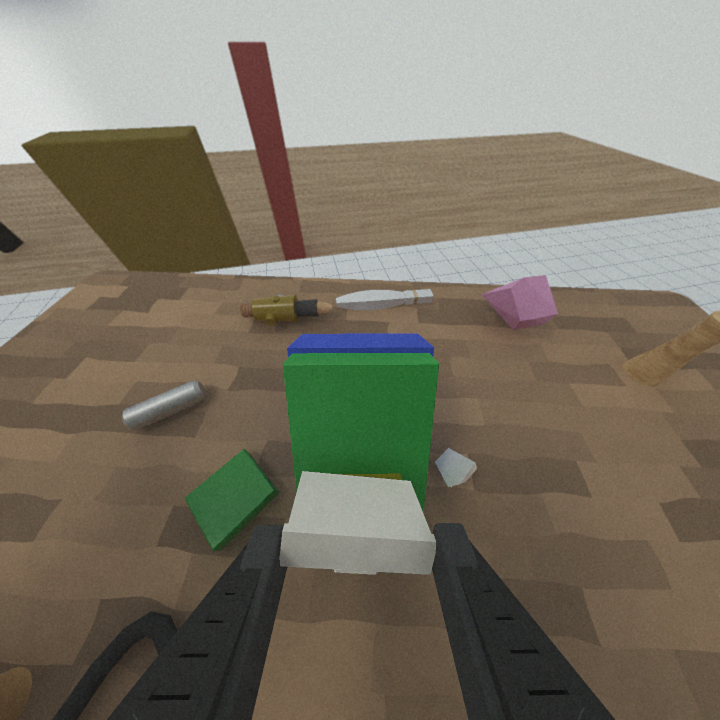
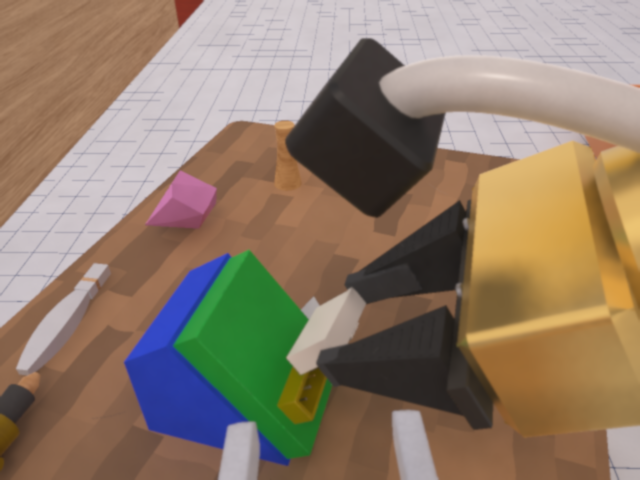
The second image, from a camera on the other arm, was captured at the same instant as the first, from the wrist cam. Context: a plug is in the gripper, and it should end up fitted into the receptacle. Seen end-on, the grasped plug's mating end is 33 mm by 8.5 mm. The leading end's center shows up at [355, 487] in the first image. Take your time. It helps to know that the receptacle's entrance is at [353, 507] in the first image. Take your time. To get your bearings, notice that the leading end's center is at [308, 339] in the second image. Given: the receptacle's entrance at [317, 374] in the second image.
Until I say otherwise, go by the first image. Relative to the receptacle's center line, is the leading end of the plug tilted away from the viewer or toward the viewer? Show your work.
If it were straight, the plug would be seen about 46° from end-on
It's seen about 39° from end-on
Its rear end leans 46 - 39 = 7° toward the viewer, so its leading end points away from the viewer
Answer: away
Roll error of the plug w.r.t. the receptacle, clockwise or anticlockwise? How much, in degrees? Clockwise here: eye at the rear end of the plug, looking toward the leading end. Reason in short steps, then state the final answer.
Across its leading end, its midline runs from [301, 483] to [407, 492]
Matched to the receptacle, that would run from [300, 490] to [408, 485]
So it's rolled about 9° clockwise
Answer: clockwise, 9°
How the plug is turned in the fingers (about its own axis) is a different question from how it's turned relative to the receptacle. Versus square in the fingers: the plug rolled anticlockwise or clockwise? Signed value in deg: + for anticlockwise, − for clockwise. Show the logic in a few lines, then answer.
Across its leading end, its midline runs from [301, 483] to [407, 492]
Square in the fingers, that would run from [300, 490] to [408, 485]
So it's rolled about 9° clockwise
Answer: -9
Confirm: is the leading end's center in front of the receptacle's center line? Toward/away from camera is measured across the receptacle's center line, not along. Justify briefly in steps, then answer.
The first image: leading end at [355, 487], receptacle at [353, 507]
The second image: leading end at [308, 339], receptacle at [317, 374]
Let g be the gap along the axis, d the offset away from the first image's camera, and s the offset to the right in the first image
s ≈ 0.4 mm
In the first image it looks -5.0 mm out along the axis: 0.76 g + 0.65 d = -5.0
In the second image it looks -13.9 mm across the axis (down is positive): 0.76 d - 0.65 s = -13.9
Solving: g = 8.8 mm, d = -17.9 mm
Answer: yes
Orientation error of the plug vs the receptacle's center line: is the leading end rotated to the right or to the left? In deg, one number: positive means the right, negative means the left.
-3
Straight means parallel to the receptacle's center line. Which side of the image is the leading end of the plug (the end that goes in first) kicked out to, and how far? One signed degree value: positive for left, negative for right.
3°
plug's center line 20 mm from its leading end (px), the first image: [359, 551]
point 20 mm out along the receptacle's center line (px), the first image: [352, 570]
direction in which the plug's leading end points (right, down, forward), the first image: [-0.06, -0.19, 0.98]
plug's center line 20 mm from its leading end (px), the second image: [345, 320]
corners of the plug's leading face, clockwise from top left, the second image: [315, 308], [328, 323], [300, 374], [285, 358]
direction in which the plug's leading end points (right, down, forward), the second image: [-0.71, 0.46, 0.53]
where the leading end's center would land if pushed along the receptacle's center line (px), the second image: [292, 344]
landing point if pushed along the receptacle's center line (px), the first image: [355, 467]
